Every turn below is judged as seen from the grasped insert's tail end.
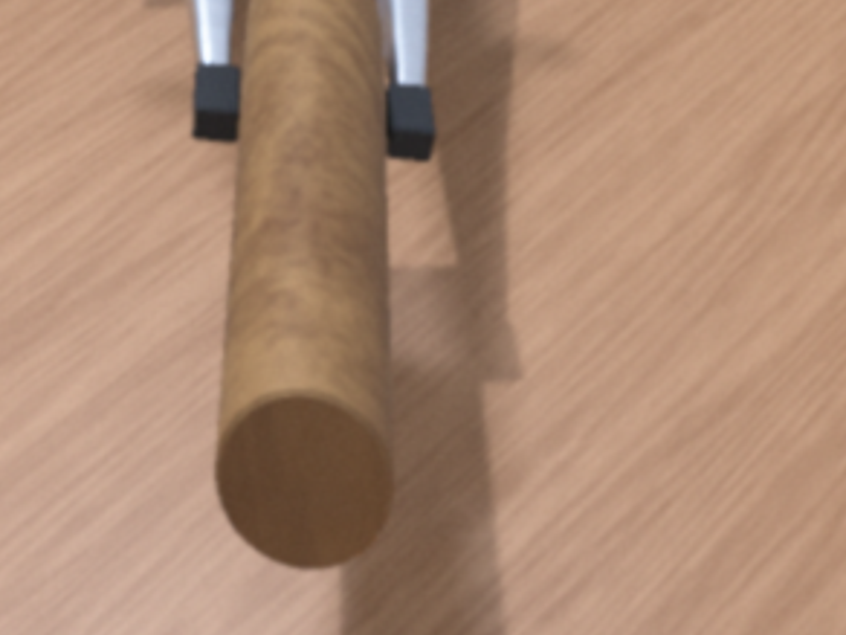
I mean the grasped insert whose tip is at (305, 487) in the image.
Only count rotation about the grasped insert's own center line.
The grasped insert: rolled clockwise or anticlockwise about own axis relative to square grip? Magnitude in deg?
clockwise, 11 degrees
